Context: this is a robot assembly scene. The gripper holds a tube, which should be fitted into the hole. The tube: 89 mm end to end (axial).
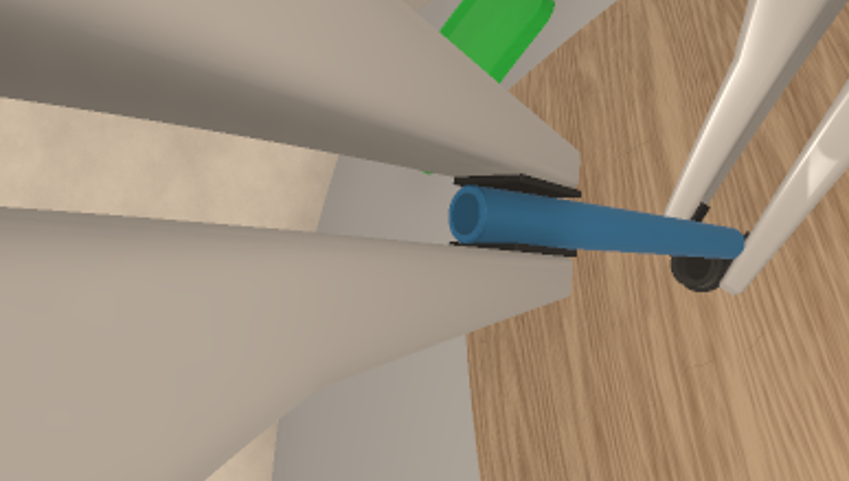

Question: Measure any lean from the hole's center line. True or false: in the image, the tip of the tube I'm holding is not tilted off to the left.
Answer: True

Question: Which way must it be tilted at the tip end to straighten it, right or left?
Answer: left

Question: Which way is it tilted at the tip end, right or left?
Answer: right

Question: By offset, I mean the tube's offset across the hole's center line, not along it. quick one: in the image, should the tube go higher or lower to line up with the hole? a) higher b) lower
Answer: b

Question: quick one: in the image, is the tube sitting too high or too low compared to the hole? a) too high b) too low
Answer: a

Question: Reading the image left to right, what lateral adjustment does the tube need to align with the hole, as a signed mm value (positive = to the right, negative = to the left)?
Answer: -10.1 mm
